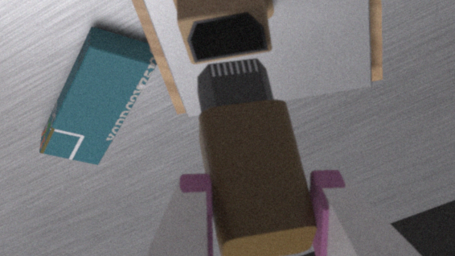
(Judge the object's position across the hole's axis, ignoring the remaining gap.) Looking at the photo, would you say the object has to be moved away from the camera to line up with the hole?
No
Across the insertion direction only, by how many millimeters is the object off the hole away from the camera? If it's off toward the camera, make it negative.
+3.3 mm
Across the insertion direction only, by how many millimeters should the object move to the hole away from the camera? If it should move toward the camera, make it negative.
-3.3 mm
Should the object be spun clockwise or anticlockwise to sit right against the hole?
anticlockwise
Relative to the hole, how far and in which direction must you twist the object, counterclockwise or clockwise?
Twist it 12° counterclockwise.
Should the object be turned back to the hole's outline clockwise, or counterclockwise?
counterclockwise
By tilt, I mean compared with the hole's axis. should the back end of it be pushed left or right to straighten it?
left
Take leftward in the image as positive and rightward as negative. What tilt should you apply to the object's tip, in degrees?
-6°
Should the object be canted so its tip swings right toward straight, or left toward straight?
Right
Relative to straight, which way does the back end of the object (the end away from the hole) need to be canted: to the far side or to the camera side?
Camera side
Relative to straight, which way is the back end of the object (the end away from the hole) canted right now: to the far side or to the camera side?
Far side
